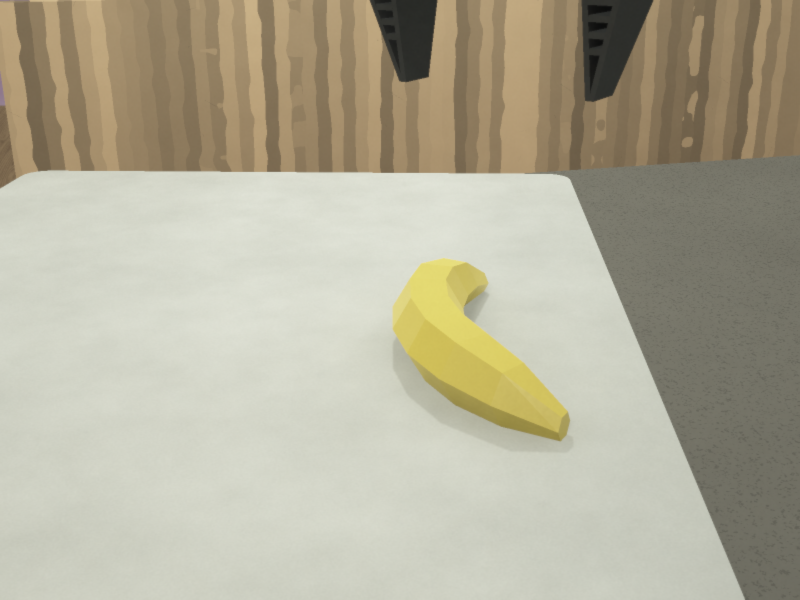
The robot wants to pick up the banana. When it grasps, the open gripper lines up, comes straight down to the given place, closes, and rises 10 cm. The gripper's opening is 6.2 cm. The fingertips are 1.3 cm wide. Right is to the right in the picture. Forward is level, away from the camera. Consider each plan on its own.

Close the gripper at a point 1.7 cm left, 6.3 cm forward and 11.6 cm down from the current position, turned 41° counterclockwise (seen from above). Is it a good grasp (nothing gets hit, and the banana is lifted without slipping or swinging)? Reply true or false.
true

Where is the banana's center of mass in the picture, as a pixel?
(450, 328)

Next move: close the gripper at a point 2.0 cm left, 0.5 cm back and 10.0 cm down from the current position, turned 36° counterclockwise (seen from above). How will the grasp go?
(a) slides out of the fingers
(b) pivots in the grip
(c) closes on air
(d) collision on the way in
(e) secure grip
c

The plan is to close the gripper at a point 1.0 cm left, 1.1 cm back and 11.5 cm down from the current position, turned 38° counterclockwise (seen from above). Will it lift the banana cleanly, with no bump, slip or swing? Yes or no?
No

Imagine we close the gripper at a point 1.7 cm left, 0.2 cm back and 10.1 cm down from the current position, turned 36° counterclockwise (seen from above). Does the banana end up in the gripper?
No

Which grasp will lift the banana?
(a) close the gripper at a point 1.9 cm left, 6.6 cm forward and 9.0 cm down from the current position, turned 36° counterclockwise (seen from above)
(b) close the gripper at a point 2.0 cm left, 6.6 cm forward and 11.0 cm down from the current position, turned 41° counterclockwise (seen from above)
(b)

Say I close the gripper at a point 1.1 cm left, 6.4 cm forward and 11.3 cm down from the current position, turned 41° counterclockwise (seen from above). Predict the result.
It's held firmly, and lifts cleanly.
